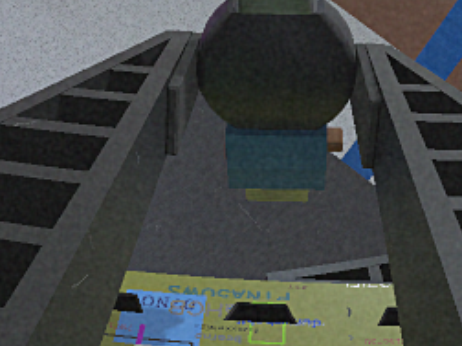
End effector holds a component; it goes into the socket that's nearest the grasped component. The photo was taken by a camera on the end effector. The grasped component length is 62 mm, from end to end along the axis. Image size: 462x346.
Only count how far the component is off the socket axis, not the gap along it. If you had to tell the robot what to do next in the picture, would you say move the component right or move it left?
I'd say move it left.

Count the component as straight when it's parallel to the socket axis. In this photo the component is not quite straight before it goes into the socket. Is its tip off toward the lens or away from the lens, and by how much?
Away from the lens, 13°

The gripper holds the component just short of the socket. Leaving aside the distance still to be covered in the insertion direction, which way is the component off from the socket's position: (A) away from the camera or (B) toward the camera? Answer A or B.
A

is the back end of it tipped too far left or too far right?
left

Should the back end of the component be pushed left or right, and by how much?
Right, 2°
